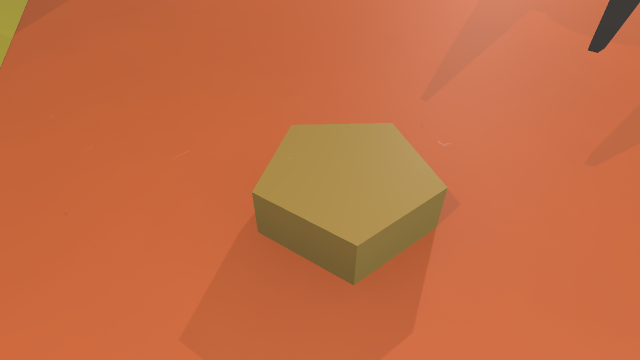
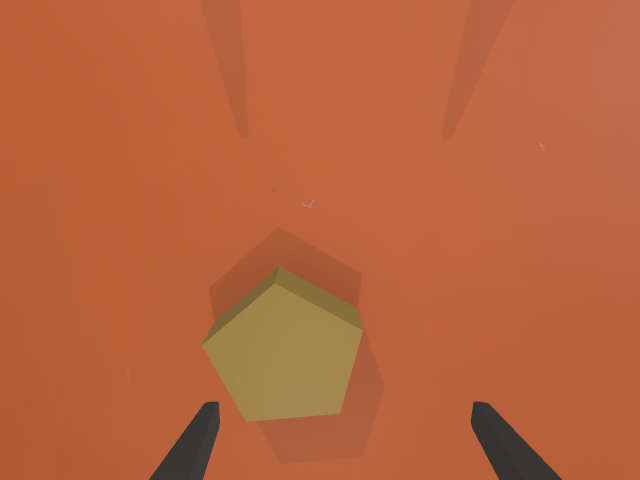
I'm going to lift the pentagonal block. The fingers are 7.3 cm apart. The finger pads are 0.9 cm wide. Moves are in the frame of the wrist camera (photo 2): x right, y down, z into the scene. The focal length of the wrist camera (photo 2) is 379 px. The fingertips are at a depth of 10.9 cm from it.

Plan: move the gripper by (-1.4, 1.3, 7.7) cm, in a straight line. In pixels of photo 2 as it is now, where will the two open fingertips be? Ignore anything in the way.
(232, 367) and (380, 368)

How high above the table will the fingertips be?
1.1 cm

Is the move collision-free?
No

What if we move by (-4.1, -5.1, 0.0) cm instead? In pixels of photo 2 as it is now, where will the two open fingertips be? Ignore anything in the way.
(75, 235) and (330, 237)

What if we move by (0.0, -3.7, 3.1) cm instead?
(241, 273) and (438, 275)

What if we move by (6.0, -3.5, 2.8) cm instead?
(405, 278) and (604, 279)
